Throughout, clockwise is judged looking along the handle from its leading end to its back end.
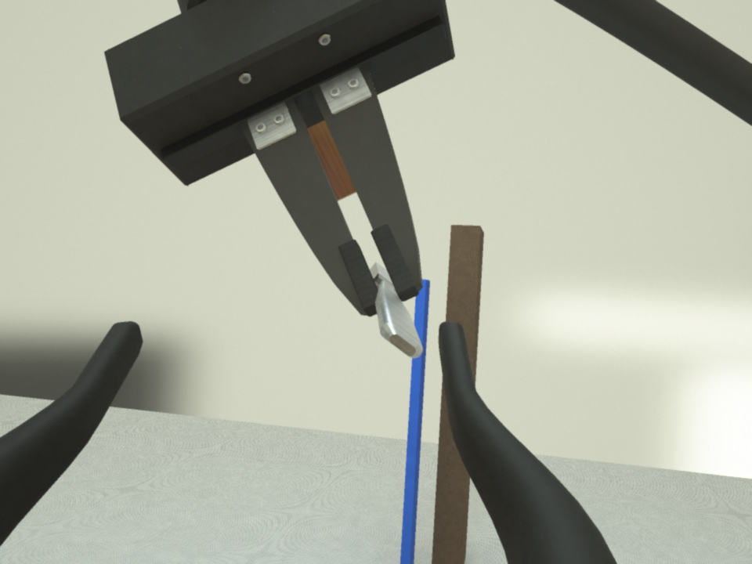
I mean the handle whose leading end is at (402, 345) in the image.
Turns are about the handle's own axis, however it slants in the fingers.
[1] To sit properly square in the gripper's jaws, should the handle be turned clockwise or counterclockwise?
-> Clockwise
